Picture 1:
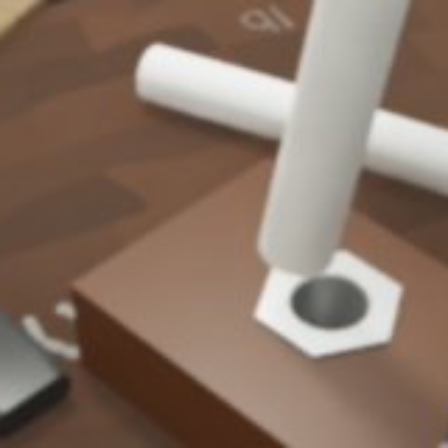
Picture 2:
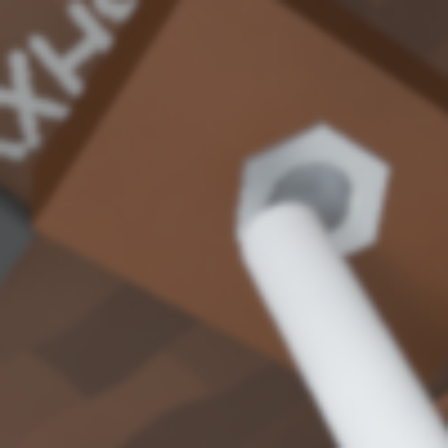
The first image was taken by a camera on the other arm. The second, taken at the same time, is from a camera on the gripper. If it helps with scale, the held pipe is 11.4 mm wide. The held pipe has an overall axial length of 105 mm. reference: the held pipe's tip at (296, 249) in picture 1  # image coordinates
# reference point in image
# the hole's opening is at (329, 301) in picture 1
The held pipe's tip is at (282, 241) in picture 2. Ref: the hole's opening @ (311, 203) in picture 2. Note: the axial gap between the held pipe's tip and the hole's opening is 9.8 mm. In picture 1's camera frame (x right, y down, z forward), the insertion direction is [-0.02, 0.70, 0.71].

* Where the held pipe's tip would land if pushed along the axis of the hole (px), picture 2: (273, 205)

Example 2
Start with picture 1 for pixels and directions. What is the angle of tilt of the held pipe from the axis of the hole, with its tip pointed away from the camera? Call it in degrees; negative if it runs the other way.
1
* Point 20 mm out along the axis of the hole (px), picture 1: (336, 201)

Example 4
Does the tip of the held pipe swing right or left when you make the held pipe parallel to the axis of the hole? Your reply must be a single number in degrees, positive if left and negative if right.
-9

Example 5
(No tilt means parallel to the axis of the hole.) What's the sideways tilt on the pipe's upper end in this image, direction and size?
Right, 9°

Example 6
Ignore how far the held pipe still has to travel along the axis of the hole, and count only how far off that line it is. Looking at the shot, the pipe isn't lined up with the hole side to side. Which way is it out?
Left

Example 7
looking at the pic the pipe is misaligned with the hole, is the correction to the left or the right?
to the right
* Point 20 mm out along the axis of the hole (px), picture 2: (332, 277)
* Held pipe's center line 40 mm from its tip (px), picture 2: (377, 410)
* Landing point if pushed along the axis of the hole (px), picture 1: (294, 296)
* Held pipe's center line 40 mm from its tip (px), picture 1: (354, 29)
